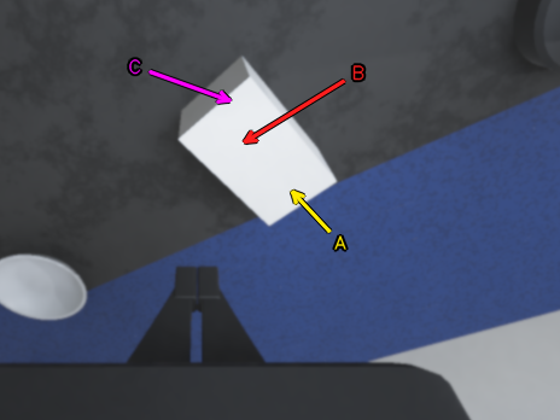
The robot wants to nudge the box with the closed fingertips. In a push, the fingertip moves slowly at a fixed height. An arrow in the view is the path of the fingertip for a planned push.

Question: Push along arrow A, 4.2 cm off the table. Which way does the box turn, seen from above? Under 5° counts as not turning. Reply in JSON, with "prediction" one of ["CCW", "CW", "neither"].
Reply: {"prediction": "neither"}
